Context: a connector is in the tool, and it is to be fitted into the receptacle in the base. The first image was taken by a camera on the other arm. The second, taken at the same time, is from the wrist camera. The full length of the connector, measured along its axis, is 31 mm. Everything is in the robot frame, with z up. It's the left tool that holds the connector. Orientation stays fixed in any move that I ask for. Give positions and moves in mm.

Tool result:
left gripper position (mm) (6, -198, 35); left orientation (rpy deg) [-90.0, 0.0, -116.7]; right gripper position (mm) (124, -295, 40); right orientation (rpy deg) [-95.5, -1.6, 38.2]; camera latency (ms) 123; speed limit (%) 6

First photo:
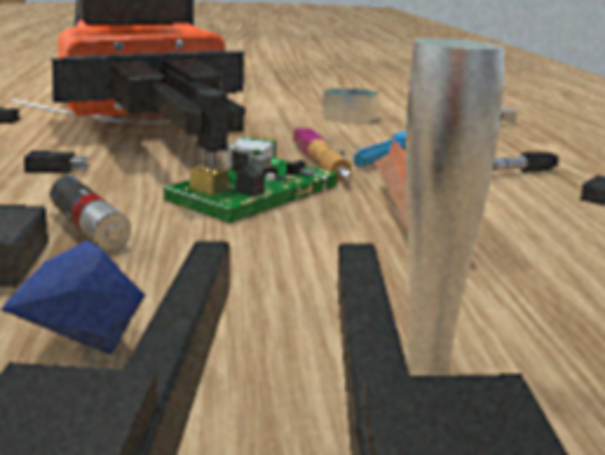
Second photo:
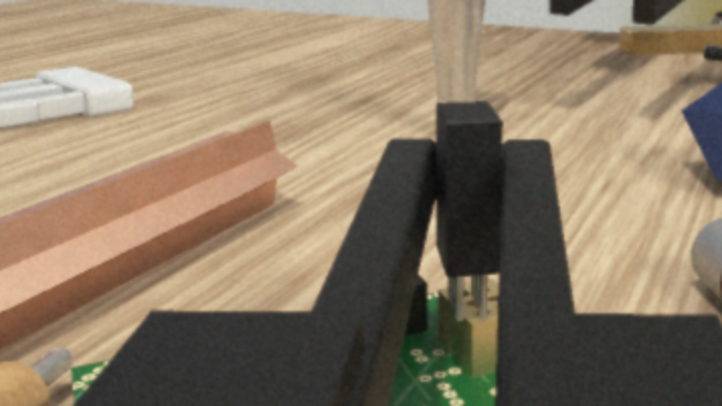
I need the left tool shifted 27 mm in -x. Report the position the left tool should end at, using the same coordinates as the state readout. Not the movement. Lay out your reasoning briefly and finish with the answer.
Now at (6, -198, 35)
Move by (-27, 0, 0)
x: 6 - 27 = -21
y: -198 + 0 = -198
z: 35 + 0 = 35
So: (-21, -198, 35)
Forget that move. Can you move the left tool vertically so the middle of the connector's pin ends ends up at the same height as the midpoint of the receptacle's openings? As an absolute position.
(6, -198, 35)
